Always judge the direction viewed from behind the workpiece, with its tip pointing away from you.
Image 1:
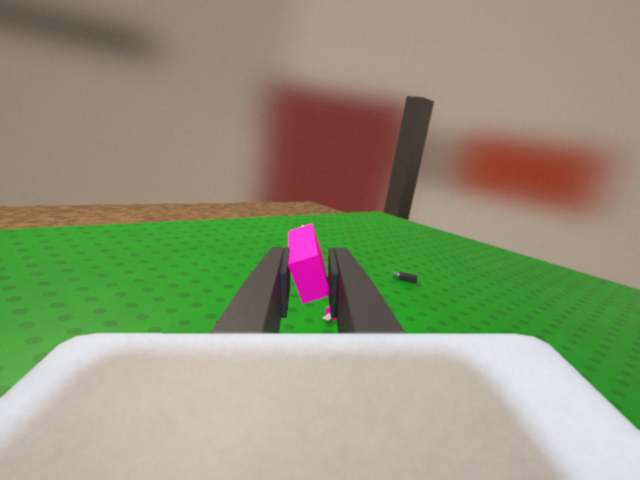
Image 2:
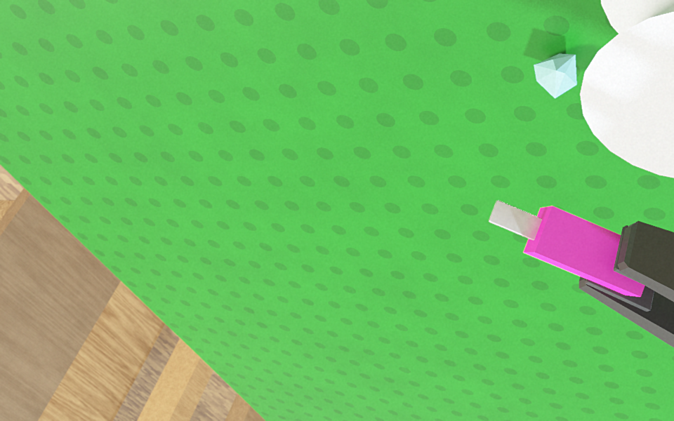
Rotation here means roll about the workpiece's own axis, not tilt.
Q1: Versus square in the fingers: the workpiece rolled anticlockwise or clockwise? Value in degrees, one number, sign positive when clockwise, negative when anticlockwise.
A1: -18.4
